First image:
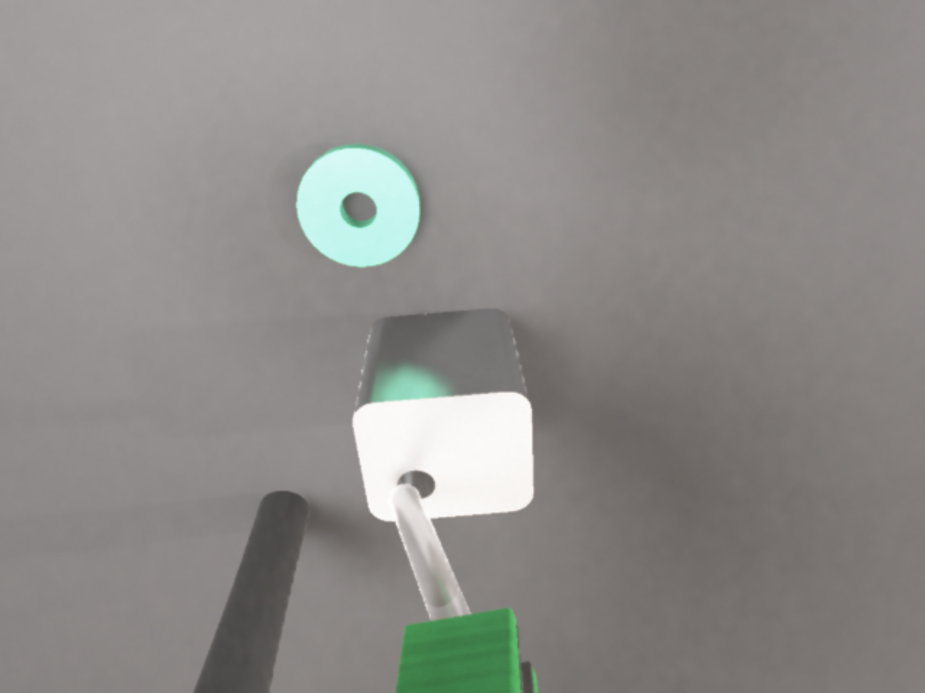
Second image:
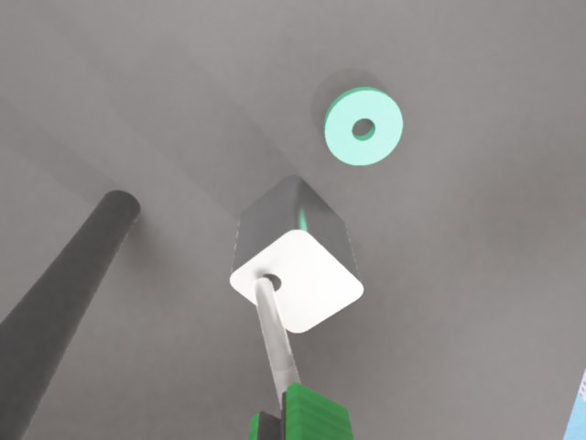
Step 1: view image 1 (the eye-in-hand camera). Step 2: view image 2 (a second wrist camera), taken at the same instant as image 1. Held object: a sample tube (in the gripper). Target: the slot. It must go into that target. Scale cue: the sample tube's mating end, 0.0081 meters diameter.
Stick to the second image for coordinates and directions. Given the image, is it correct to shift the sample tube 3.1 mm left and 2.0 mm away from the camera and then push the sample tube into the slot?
No. That move goes the wrong way. Tilt the sample tube's rear end 14° left and 10° toward the camera, pivoting on its tip. Move the sample tube 3.1 mm right and 2.0 mm away from the camera. Then guide it straight in.
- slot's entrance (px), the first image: (416, 485)
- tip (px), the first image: (402, 495)
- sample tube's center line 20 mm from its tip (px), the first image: (422, 546)
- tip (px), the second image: (261, 283)
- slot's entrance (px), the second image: (269, 283)
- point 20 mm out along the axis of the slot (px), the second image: (268, 320)
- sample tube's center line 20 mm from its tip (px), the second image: (272, 326)
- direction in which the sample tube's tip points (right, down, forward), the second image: [-0.26, -0.64, 0.72]
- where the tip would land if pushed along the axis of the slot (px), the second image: (261, 279)
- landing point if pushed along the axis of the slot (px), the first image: (403, 488)

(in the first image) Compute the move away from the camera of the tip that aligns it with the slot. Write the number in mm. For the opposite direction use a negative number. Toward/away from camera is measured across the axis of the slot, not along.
-1.3

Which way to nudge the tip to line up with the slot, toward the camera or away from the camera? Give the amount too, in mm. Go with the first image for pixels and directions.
toward, 1.3 mm
